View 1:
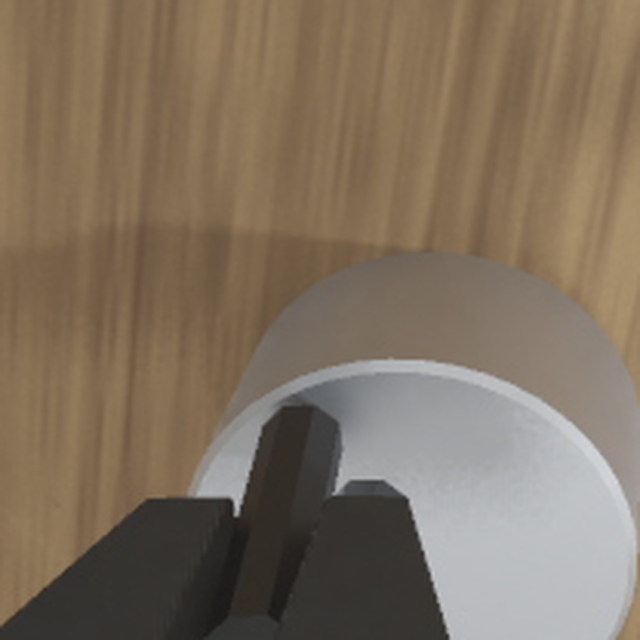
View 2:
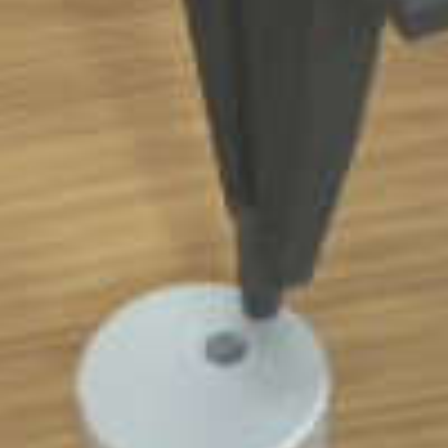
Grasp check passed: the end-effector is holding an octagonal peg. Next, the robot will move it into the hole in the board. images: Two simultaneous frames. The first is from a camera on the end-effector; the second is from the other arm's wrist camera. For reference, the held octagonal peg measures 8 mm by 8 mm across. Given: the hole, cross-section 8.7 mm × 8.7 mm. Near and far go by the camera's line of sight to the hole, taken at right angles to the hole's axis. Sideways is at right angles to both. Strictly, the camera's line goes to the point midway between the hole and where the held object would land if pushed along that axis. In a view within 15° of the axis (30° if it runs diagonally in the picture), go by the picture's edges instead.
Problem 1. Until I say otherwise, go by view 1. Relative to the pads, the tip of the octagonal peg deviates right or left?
left
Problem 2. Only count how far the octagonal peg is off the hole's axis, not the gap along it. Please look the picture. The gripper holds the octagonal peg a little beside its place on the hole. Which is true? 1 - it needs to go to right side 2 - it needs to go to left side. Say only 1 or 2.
1
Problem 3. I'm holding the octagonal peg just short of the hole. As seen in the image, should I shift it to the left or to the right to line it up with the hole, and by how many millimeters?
To the right, 9 mm
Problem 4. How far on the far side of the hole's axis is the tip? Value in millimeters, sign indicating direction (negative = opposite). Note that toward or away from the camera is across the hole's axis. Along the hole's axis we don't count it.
-8
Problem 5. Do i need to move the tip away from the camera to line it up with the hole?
yes
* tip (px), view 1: (302, 437)
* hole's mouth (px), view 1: (370, 513)
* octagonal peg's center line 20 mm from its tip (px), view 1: (276, 552)
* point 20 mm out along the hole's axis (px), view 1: (337, 624)
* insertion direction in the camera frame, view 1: [-0.04, -0.44, 0.90]
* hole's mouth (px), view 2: (224, 349)
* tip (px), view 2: (261, 305)
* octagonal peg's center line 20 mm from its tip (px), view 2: (257, 242)
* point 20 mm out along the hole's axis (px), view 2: (221, 281)
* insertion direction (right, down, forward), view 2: [0.00, 0.57, 0.82]
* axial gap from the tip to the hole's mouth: 2 mm
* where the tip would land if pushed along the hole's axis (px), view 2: (261, 311)
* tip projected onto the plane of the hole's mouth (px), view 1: (306, 428)
